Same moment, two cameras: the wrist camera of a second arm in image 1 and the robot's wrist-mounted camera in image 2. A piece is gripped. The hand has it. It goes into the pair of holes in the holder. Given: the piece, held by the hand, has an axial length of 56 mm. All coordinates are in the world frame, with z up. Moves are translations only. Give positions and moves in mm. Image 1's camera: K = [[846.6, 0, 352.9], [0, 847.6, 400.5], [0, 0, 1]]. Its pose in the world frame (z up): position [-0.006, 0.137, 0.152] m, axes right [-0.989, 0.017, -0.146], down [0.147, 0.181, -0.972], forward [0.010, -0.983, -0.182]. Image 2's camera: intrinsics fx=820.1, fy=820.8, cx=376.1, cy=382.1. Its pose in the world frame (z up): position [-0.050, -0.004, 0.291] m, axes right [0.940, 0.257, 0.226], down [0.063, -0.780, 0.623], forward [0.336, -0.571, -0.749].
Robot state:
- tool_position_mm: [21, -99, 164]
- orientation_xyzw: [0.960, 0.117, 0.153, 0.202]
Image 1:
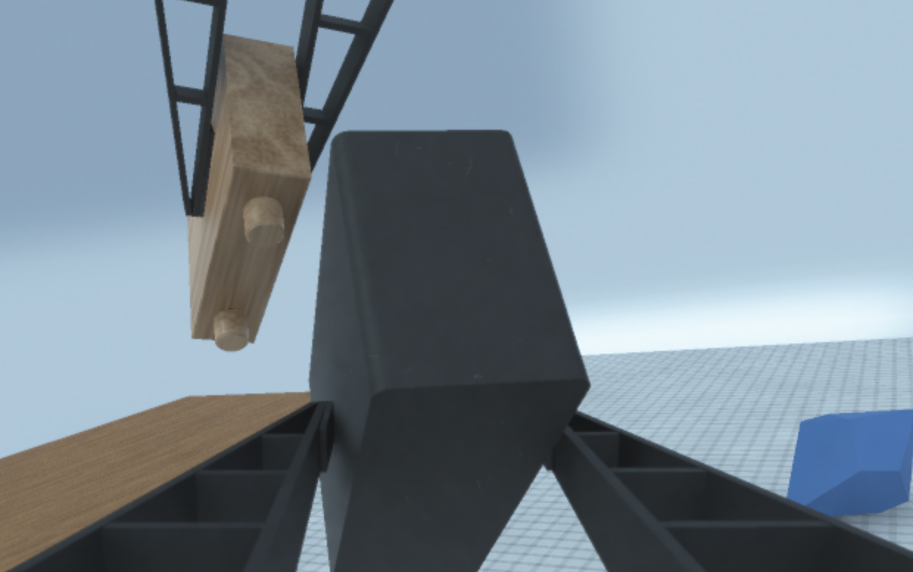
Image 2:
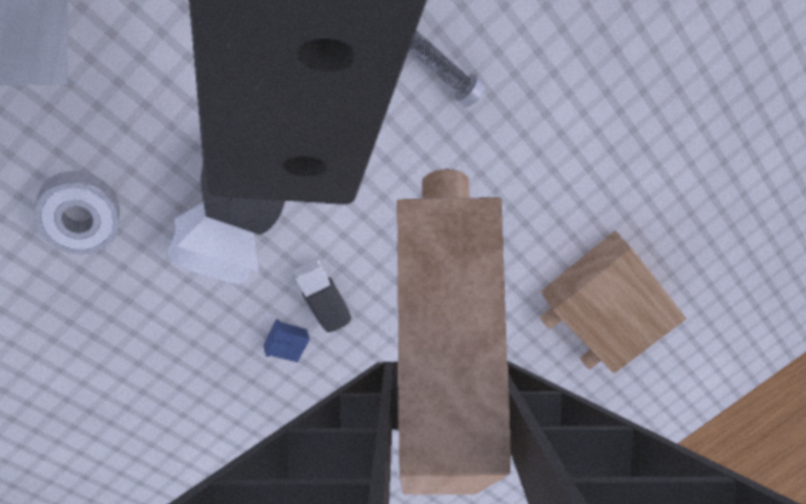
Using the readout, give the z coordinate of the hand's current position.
164
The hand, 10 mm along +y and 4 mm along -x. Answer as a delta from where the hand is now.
[-4, 10, 0]
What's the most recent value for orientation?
[0.960, 0.117, 0.153, 0.202]
